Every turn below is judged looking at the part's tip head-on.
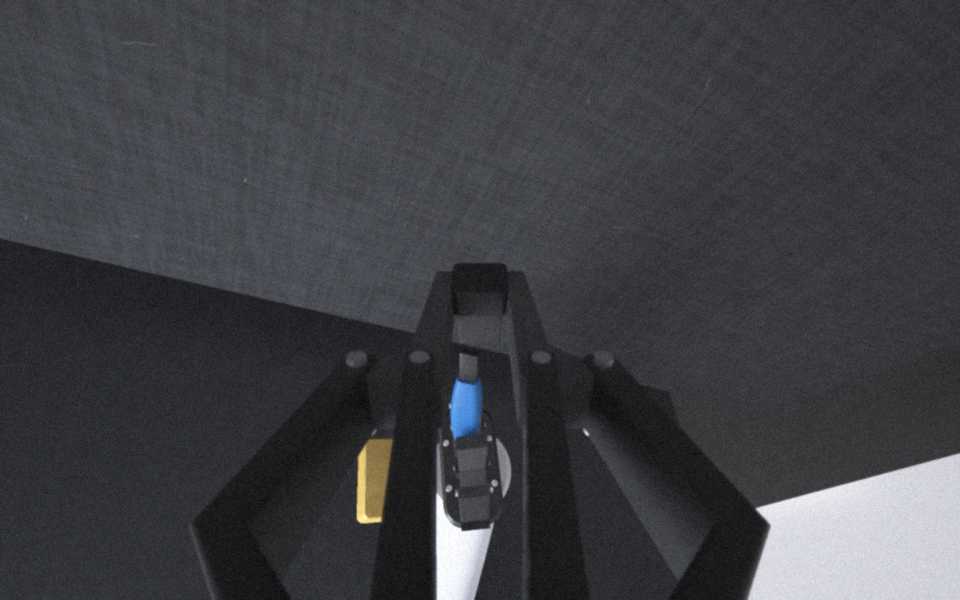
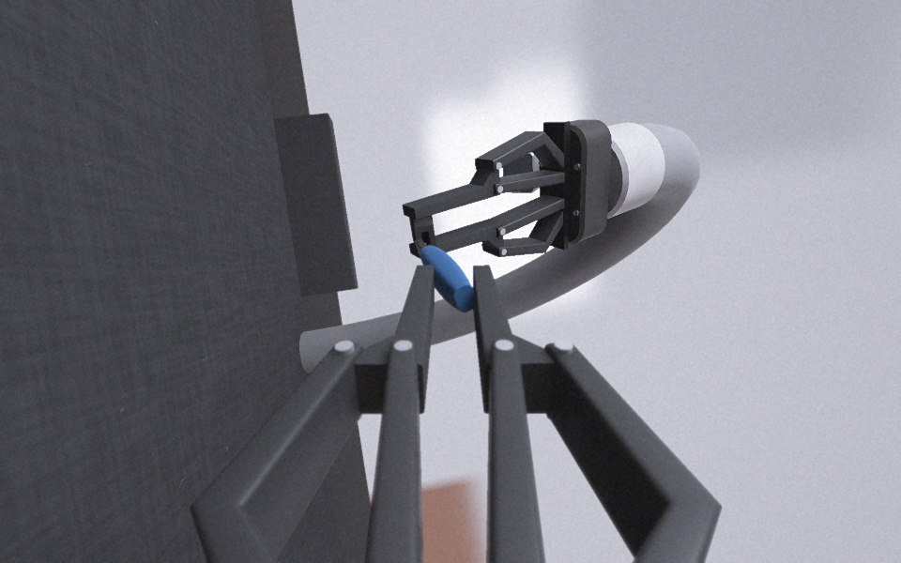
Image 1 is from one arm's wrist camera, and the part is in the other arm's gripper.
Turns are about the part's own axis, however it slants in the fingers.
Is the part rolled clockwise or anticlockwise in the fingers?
clockwise
